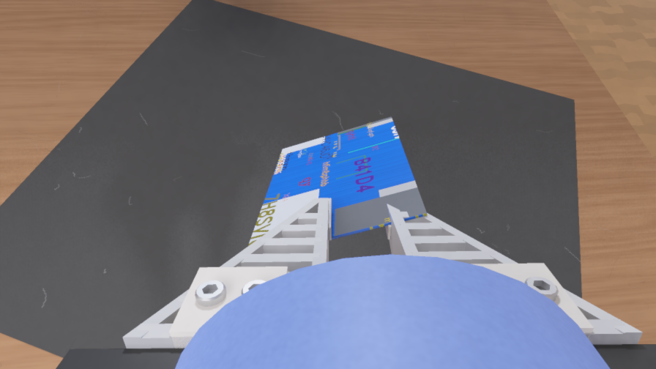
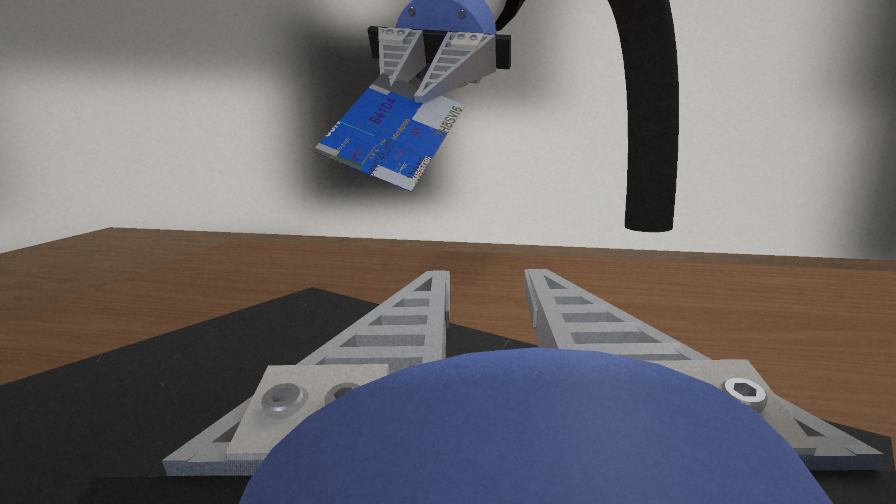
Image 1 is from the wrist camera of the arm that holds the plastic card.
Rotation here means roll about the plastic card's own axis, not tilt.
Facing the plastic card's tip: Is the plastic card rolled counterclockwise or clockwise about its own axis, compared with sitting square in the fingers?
Clockwise
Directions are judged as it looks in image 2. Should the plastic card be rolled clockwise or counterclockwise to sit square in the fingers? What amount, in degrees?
Counterclockwise, 17 degrees
